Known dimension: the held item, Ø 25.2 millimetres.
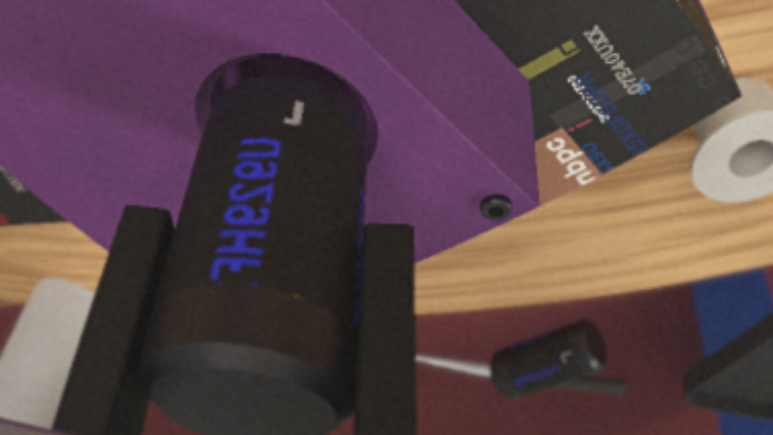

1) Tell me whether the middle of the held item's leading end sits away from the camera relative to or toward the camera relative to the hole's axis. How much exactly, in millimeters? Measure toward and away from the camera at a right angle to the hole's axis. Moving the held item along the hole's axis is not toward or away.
Toward, 2 mm

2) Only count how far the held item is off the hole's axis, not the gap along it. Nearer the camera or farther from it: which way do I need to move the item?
Farther from it.

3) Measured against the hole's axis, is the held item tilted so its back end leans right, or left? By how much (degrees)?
Right, 4°

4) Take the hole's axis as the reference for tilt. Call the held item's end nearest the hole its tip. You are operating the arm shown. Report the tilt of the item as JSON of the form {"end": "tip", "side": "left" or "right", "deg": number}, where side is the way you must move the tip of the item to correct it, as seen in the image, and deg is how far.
{"end": "tip", "side": "right", "deg": 4}

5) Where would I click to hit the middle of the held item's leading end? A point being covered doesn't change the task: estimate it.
[288, 128]

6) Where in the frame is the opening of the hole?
[284, 127]

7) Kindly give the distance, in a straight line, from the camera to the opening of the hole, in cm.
12.4 cm

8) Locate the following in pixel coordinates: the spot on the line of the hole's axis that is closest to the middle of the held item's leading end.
[281, 137]

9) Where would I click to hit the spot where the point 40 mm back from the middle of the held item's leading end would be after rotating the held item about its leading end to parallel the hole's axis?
[226, 345]

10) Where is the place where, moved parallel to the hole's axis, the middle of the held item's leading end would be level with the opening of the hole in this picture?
[291, 118]
